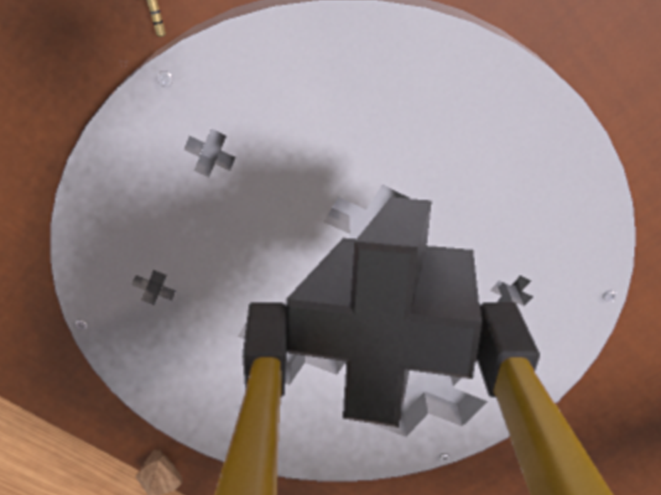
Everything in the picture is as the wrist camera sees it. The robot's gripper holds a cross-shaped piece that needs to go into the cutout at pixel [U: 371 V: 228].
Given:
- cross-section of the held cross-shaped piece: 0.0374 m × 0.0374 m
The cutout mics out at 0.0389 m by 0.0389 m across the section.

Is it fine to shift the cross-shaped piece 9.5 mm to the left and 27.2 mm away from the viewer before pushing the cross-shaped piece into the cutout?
No. Tilt the cross-shaped piece's tail end 8° to the right and 21° away from the viewer, pivoting on its tip. Roll it 27° clockwise, as seen from its tail end. Then make that move, and push it straight in.
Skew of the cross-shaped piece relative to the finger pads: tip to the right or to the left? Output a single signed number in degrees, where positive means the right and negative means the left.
14
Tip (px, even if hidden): [405, 262]
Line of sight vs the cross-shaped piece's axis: 14°
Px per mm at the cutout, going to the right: 2.4
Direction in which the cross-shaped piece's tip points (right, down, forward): [0.24, -0.30, 0.92]
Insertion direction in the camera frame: [0.03, -0.60, 0.80]
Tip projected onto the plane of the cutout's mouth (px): [386, 164]
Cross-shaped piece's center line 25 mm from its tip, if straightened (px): [415, 314]
